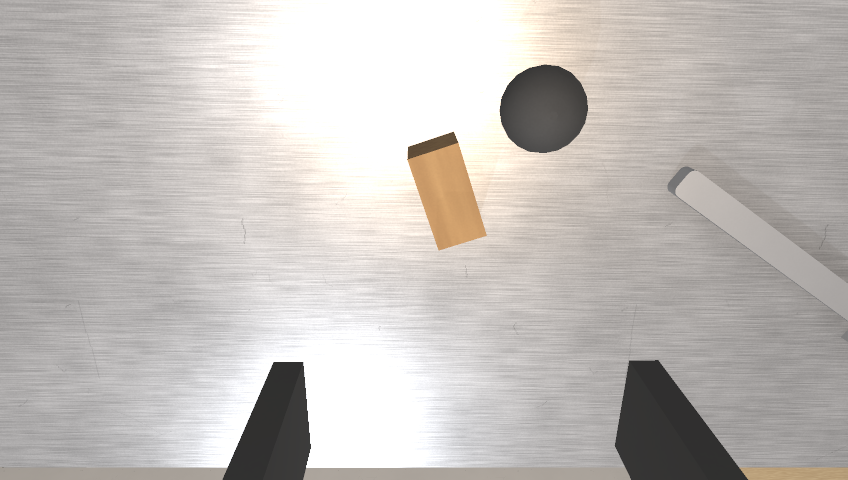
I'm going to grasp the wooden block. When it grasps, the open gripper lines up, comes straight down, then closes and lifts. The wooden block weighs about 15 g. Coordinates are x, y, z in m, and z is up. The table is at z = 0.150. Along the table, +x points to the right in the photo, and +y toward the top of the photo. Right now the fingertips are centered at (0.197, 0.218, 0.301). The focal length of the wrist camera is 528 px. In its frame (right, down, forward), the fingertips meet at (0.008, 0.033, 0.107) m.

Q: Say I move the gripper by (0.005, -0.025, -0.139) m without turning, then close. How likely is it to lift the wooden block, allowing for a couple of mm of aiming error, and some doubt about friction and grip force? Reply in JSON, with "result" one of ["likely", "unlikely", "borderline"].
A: {"result": "unlikely"}
